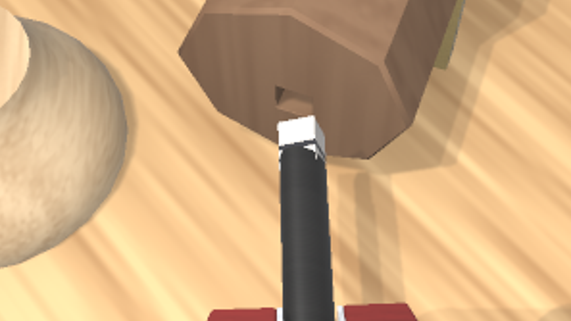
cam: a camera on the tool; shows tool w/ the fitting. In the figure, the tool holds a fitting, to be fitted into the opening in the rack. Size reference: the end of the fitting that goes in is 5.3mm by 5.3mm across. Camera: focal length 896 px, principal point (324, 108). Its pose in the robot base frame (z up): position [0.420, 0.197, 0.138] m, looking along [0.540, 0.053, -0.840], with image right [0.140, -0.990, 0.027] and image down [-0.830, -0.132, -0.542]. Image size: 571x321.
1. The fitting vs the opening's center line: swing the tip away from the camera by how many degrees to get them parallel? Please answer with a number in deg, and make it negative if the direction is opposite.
-6.2
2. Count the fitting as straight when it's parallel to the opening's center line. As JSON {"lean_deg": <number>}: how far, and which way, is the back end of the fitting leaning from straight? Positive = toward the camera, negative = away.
{"lean_deg": 6.2}
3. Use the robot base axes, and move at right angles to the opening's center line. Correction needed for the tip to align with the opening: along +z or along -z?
-z
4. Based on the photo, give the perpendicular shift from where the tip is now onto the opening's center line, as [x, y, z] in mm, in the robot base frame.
[0.9, 4.2, -7.5]
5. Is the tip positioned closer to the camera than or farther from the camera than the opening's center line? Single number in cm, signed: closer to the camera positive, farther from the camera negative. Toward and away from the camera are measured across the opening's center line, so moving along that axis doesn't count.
0.82
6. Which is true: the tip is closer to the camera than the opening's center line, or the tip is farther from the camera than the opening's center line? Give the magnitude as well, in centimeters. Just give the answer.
closer, 0.82 cm
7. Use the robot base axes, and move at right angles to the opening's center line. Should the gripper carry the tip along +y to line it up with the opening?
yes
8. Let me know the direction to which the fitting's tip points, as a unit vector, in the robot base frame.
[0.98, 0.19, -0.02]
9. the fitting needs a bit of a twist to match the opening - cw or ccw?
cw
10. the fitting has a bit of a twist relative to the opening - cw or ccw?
ccw
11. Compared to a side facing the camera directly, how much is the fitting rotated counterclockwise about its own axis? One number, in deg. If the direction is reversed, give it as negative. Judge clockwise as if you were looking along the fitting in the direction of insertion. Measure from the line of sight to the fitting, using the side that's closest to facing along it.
16.2
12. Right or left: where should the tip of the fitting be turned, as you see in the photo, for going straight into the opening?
right
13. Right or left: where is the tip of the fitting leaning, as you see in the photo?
left
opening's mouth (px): (293, 102)
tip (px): (301, 128)
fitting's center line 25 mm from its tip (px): (308, 292)
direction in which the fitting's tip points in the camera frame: [-0.05, -0.83, 0.56]
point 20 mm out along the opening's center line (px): (245, 210)
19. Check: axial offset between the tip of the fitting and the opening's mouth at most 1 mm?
no
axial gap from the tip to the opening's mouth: 0.83 cm
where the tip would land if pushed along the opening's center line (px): (320, 83)
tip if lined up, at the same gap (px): (274, 145)
